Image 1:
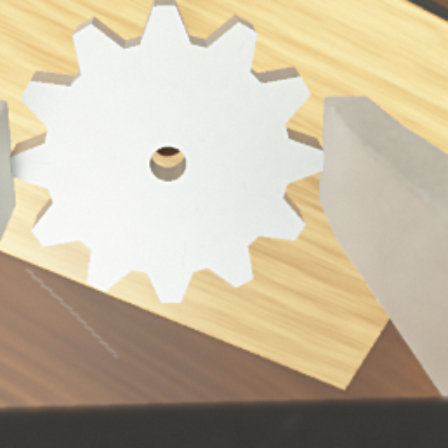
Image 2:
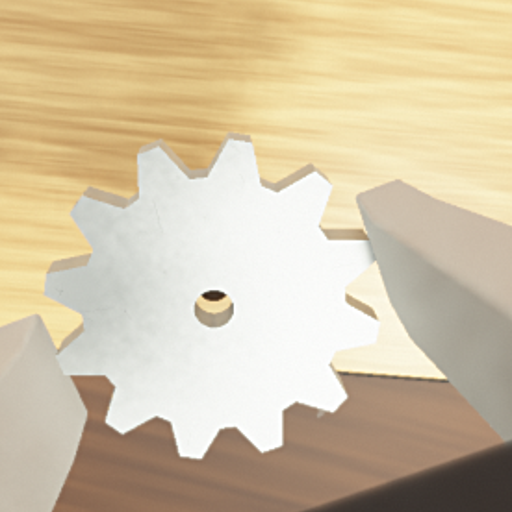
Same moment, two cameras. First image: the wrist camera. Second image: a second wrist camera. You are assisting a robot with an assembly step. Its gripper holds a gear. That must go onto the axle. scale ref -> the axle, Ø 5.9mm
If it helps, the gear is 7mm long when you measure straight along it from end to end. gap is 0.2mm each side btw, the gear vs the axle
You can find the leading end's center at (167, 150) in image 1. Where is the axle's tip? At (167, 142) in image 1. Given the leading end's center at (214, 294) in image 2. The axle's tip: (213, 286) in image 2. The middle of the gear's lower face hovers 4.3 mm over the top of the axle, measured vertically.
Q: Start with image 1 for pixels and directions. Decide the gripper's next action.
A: It's lined up and straight, so push it straight on.
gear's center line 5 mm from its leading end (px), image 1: (167, 159)
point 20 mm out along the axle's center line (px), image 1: (168, 181)
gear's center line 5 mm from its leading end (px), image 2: (214, 304)
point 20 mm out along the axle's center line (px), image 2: (214, 326)
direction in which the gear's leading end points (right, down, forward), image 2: [-0.04, -0.38, 0.93]
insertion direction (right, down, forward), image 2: [-0.04, -0.37, 0.93]
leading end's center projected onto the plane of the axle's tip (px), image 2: (213, 286)
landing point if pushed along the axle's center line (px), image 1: (167, 142)
